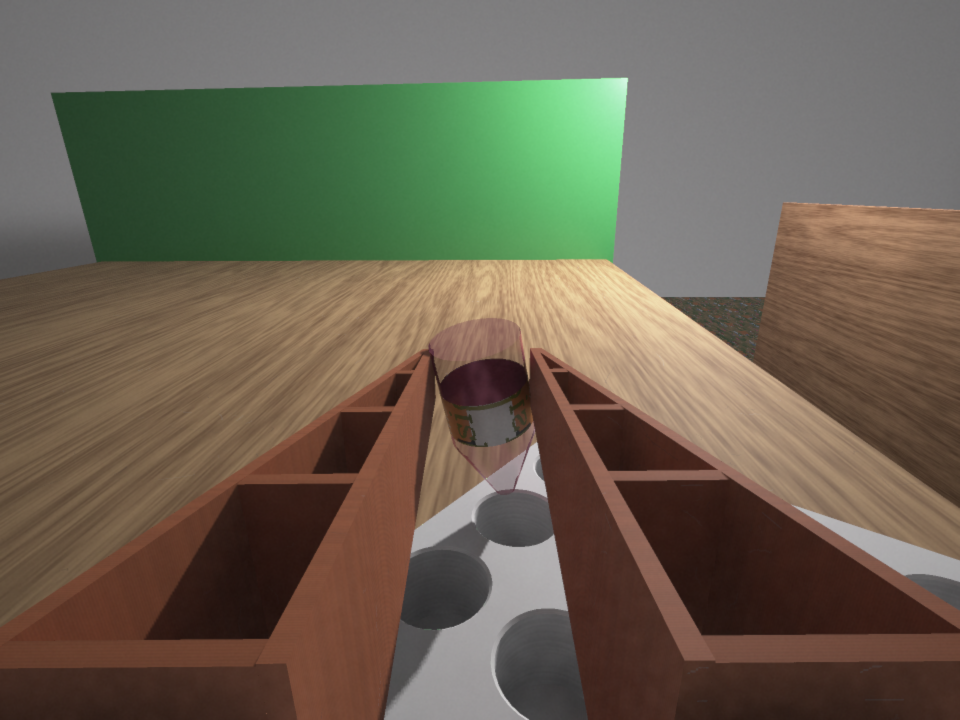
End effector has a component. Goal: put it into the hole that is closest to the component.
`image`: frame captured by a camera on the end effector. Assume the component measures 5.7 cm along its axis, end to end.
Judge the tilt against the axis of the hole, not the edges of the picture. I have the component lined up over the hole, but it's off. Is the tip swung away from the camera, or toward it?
Away from the camera.

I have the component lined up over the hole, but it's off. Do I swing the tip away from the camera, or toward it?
Toward the camera.

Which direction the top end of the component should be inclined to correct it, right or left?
It should be inclined to the right.

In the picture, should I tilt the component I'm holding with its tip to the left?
Yes

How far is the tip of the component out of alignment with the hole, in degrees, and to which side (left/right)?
9.2 degrees, right

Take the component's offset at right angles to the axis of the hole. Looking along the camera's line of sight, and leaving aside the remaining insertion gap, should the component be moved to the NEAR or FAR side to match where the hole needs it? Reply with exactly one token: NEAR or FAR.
NEAR

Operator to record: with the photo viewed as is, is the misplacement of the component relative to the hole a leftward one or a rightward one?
Leftward

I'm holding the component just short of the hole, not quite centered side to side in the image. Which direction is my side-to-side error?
Leftward.
